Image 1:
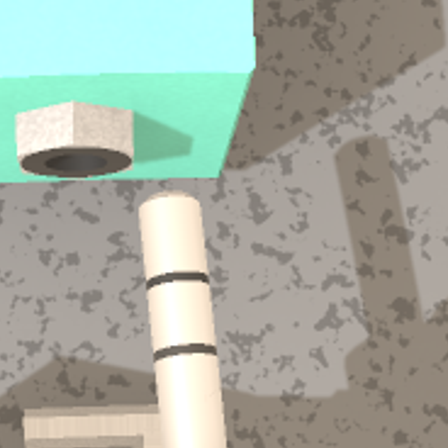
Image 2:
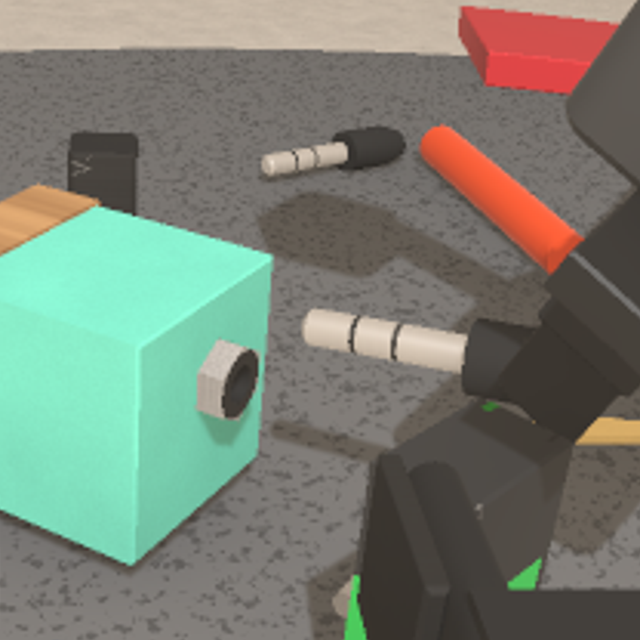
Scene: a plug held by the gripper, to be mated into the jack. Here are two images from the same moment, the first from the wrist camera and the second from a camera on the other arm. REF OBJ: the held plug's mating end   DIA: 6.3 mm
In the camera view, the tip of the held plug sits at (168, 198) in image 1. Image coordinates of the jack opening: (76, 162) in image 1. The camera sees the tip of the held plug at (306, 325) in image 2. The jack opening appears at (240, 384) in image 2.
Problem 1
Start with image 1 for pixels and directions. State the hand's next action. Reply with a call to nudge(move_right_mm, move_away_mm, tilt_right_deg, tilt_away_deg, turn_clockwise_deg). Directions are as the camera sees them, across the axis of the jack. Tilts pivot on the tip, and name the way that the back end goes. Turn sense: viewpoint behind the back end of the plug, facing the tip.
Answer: nudge(-9.8, 9.5, -4, 6, 0)
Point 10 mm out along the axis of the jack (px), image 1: (77, 248)
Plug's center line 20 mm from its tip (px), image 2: (416, 345)
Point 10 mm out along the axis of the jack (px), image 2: (291, 402)
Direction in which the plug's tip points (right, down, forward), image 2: [-0.85, -0.22, 0.49]
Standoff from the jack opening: 6.9 mm
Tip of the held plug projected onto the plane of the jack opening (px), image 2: (271, 314)
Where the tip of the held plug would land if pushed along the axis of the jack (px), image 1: (166, 135)
